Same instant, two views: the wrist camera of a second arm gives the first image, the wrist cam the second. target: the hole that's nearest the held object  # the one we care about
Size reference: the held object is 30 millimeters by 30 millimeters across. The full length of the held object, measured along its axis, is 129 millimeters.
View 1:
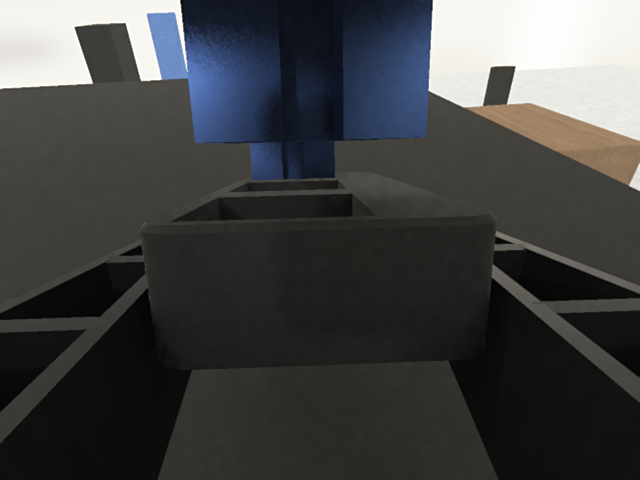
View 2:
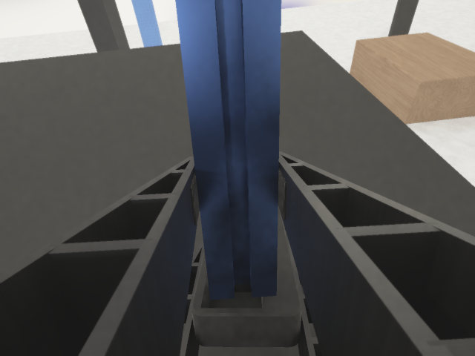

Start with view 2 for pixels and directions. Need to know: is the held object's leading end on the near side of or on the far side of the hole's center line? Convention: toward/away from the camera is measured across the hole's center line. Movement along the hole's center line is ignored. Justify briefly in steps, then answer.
View 2: tip at (241, 274), hole at (233, 285)
View 1: tip at (305, 141), hole at (280, 204)
Let g be the gap along the axis, d the offset away from view 2's camera, and s the offset to the right in view 2
s ≈ 4.7 mm
In view 2 it looks 4.8 mm out along the axis: 0.73 g + 0.69 d - 0.01 s = 4.8
In view 1 it looks 10.4 mm out along the axis: 0.99 g + 0.13 d = 10.4
Solving: g = 11.1 mm, d = -4.7 mm
=> Near side
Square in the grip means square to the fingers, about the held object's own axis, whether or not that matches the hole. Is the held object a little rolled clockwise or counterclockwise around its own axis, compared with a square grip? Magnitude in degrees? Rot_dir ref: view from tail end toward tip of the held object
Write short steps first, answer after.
Across its tip, its midline runs from (211, 275) to (271, 272)
Square in the fingers, that would run from (211, 275) to (271, 272)
So it's rolled about 0°
=> 0°
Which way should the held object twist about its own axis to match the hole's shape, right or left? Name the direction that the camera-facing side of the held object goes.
Left
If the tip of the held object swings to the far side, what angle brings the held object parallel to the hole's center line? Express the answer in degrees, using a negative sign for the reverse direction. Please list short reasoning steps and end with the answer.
Tip at (241, 274)
50 mm back along its center line: (237, 183)
If it were straight, that would be at (237, 182)
The difference has a component of 0.9 px to the near side
At about 0.92 px/mm, that's 0.9 / 0.92 = 1.0 mm
Its tail end leans asin(1.0 / 50) = 1° that way, so its tip points to the far side
=> -1
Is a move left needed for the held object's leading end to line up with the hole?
Yes
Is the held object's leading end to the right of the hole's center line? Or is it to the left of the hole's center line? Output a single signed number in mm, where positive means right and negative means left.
4.7
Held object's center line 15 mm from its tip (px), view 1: (302, 42)
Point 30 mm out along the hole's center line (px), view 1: (271, 25)
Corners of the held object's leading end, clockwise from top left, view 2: (213, 256), (267, 253), (276, 295), (210, 299)
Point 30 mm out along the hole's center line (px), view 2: (230, 237)
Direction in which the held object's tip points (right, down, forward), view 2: [0.05, 0.91, 0.41]
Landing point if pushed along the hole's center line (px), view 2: (242, 291)
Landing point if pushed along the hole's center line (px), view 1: (308, 207)
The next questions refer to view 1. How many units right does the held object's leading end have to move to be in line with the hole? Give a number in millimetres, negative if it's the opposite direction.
-4.9
